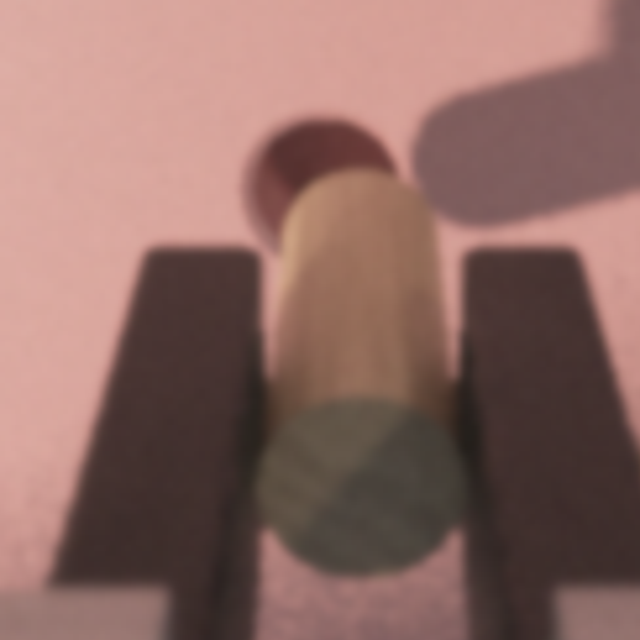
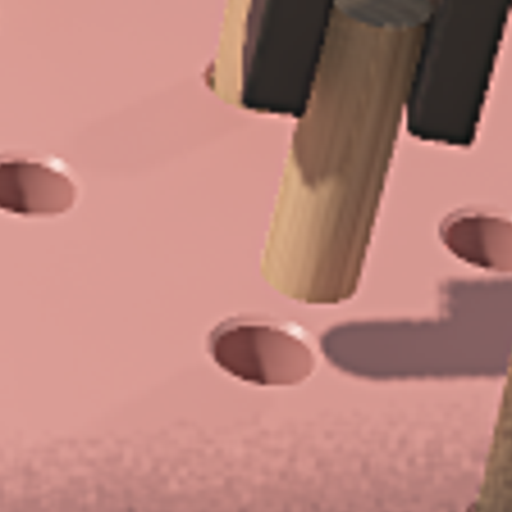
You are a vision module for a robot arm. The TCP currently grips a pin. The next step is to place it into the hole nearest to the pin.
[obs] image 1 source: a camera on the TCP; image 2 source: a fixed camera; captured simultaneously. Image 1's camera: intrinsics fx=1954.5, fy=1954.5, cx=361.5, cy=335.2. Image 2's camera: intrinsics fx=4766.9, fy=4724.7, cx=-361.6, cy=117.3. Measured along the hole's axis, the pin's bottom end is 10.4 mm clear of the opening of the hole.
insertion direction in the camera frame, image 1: [0.04, -0.39, 0.92]
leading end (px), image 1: (361, 244)
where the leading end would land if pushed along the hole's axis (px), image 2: (293, 353)
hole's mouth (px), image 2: (265, 349)
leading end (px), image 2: (309, 274)
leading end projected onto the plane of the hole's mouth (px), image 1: (368, 192)
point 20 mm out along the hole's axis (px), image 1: (306, 300)
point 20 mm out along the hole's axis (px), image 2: (295, 196)
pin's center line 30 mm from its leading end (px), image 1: (361, 449)
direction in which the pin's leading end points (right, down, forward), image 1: [0.00, -0.39, 0.92]
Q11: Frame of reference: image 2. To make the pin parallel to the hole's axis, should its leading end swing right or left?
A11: right
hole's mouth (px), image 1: (326, 192)
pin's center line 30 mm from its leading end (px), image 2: (370, 36)
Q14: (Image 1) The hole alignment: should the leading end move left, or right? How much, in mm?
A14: left, 2.9 mm
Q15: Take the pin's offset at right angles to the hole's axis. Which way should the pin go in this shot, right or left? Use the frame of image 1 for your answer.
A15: It should go left.
